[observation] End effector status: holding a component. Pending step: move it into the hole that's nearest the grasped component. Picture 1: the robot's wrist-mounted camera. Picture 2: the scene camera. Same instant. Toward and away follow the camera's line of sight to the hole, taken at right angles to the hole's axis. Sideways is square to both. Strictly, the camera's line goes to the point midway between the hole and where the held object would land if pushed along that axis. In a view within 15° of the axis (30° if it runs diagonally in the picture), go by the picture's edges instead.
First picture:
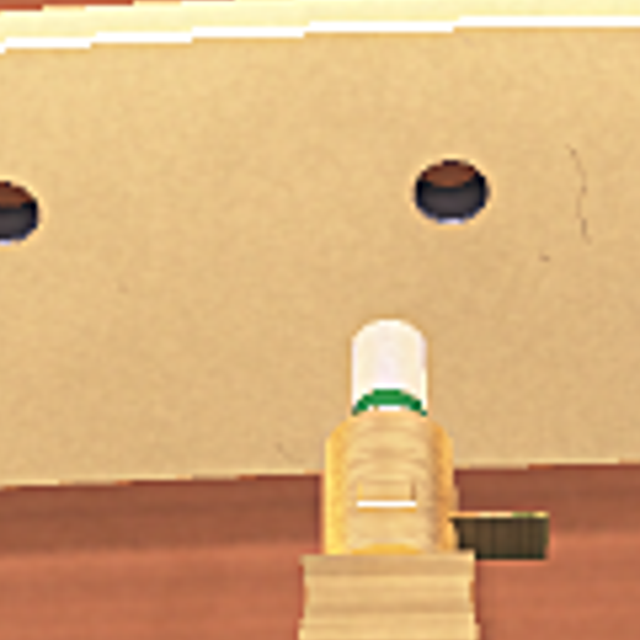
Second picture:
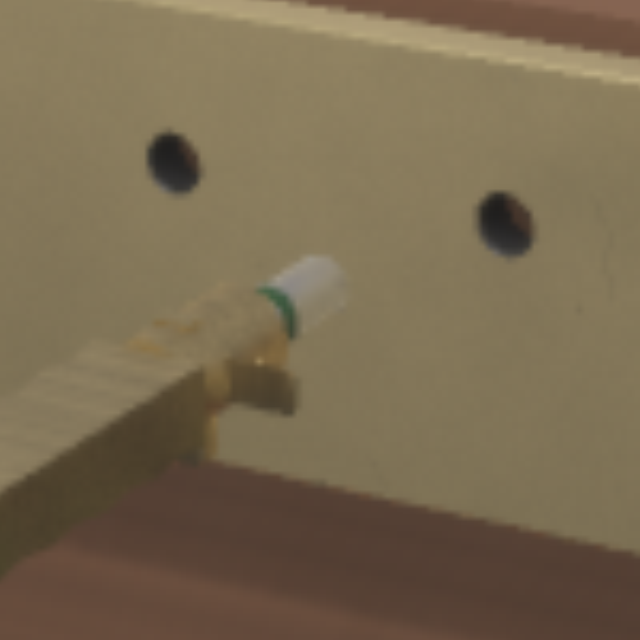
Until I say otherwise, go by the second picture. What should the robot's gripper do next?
Tilt the component's rear end 2 degrees toward the top of the picture and 4 degrees to the near side, pivoting on its tip. Shift the component 2.9 mm toward the bottom of the picture and 4.1 mm to the near side. Then guide it straight in.
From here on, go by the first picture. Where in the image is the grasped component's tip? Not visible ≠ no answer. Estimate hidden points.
(388, 346)
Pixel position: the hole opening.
(451, 192)
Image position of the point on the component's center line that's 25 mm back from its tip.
(389, 619)
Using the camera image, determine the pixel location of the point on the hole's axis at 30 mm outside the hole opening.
(473, 452)
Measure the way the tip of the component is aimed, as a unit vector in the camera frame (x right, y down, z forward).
[0.01, -0.77, 0.63]
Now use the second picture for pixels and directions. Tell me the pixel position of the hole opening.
(504, 225)
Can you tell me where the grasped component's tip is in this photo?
(324, 282)
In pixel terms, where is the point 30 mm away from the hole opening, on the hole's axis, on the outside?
(297, 340)
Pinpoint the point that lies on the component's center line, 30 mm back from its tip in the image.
(91, 429)
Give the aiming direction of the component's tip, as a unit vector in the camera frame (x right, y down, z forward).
[0.55, -0.27, 0.79]
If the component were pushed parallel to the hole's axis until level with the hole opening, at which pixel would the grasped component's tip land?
(451, 213)
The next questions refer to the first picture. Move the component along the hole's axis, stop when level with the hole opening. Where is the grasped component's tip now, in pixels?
(381, 193)
